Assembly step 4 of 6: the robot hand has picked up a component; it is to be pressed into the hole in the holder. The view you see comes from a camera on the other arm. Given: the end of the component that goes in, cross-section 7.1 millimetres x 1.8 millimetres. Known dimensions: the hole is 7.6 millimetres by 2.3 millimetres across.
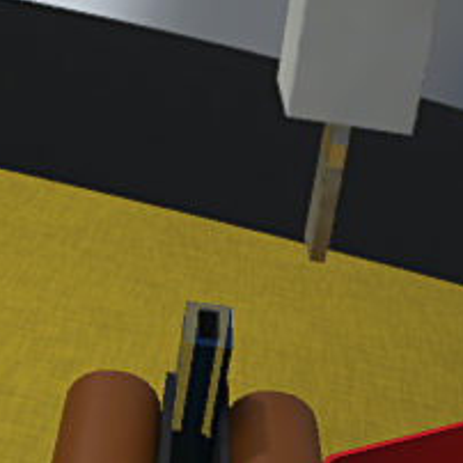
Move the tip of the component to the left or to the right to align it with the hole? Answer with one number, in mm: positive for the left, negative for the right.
+10.7
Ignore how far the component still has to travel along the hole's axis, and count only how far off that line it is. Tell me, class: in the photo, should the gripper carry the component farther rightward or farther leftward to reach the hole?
It should carry it farther leftward.
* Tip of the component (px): [314, 250]
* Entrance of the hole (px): [208, 323]
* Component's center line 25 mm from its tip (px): [352, 39]
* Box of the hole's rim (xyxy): [198, 308, 218, 339]
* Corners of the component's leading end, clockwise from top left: [304, 237], [319, 239], [324, 263], [309, 261]
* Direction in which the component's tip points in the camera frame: [-0.11, 0.87, 0.48]
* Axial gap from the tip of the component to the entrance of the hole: 11.5 mm
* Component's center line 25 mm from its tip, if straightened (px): [354, 39]
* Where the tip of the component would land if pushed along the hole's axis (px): [296, 337]
